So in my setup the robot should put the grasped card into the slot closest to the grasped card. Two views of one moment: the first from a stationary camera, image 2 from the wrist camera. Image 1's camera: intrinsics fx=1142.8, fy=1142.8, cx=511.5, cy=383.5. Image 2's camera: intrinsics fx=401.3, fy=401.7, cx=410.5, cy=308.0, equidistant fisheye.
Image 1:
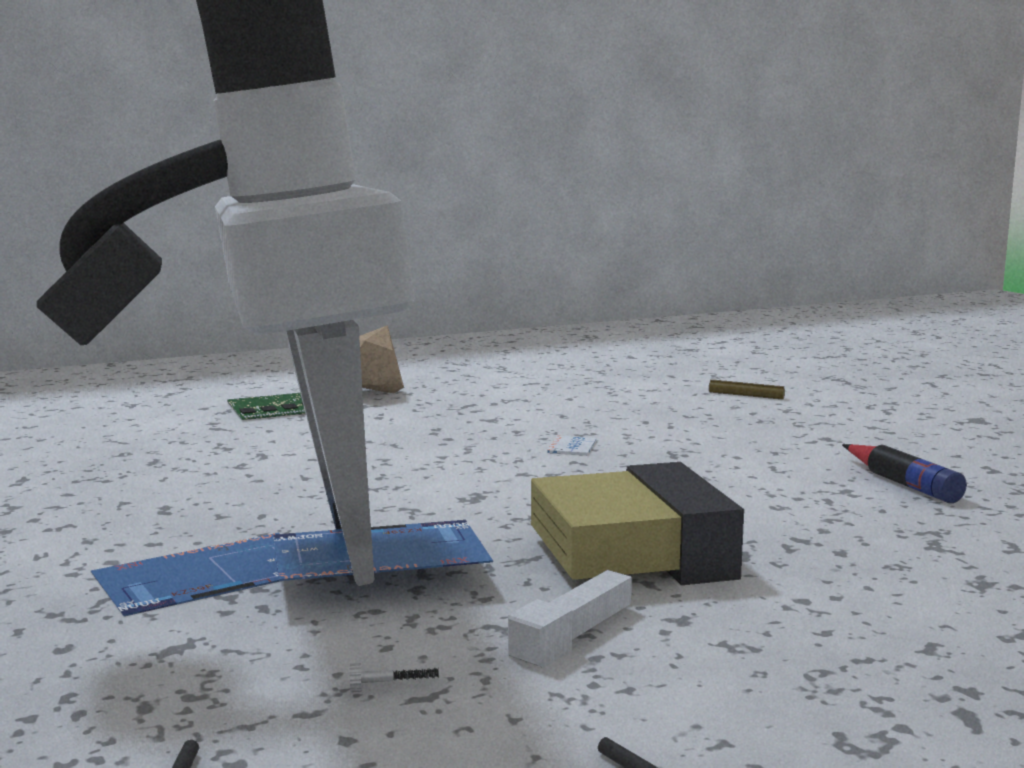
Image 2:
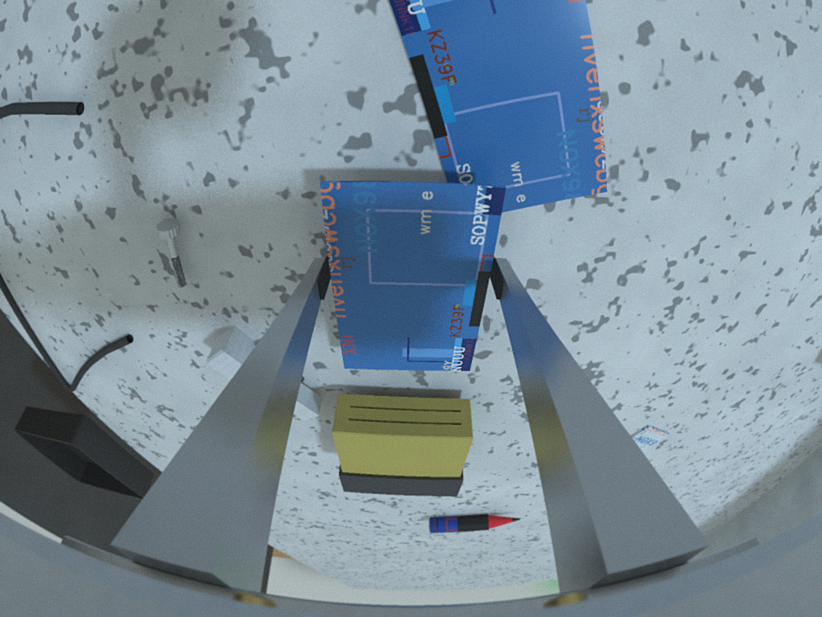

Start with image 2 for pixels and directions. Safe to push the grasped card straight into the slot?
Yes. It's lined up and straight, so slide it straight in.
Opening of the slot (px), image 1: [549, 533]
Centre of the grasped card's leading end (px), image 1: [479, 539]
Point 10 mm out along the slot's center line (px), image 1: [527, 535]
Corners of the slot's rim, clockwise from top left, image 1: [534, 512], [566, 553], [566, 556], [534, 515]
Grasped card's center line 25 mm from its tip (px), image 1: [421, 544]
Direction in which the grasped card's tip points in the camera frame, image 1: [0.97, -0.05, 0.24]
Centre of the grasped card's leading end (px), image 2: [407, 369]
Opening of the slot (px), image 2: [405, 409]
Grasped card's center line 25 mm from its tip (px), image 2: [408, 329]
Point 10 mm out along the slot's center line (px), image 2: [405, 398]
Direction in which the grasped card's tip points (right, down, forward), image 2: [-0.03, 0.72, 0.69]
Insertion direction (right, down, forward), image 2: [-0.03, 0.73, 0.68]
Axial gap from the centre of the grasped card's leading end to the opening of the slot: 31.4 mm
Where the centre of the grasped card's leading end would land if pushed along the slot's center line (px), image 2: [405, 409]
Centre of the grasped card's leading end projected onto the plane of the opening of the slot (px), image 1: [549, 533]
